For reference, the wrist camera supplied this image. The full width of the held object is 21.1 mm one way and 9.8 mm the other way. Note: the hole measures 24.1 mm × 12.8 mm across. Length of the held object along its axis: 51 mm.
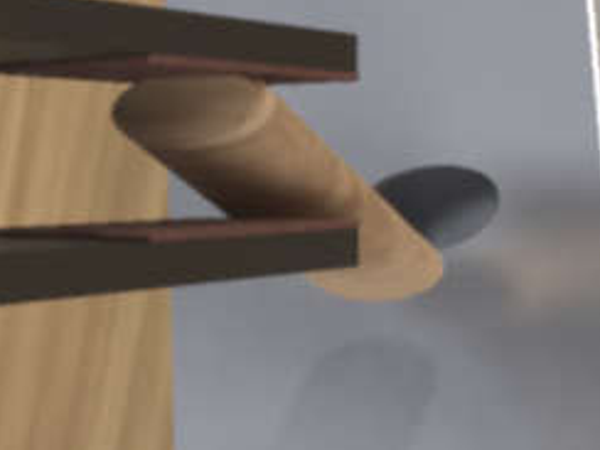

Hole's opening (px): (422,209)
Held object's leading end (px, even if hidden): (374,268)
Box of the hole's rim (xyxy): [351, 164, 498, 254]
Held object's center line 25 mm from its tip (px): (293,197)
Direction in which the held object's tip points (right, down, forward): [0.44, 0.39, 0.81]
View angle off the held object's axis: 31.8 degrees
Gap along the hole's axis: 12.7 mm
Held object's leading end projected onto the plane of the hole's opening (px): (416,279)
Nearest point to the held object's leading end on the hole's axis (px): (381,195)
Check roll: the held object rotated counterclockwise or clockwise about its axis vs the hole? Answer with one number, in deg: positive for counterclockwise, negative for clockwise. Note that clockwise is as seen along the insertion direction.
-9.1
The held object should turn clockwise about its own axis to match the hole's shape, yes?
No
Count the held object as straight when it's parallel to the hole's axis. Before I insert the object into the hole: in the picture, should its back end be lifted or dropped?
Dropped
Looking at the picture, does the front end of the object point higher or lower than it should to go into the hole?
lower
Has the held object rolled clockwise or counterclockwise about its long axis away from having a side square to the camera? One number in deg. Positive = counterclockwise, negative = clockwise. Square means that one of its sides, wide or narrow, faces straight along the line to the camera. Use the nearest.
33.8
